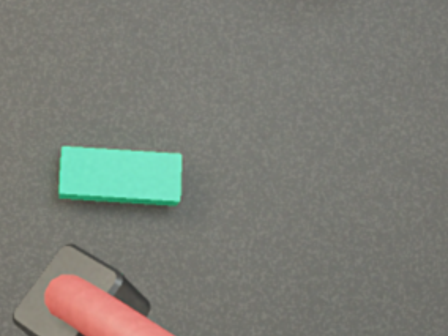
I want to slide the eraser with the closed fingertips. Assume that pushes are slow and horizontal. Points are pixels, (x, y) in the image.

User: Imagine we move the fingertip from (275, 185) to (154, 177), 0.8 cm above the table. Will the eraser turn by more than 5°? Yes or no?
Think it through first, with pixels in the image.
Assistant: In the image, it goes mostly left.
The center of mass is at (119, 176).
The push's line passes through the center of mass.
Pushing left, through the center of mass, slides it with almost no turn.
Answer: No
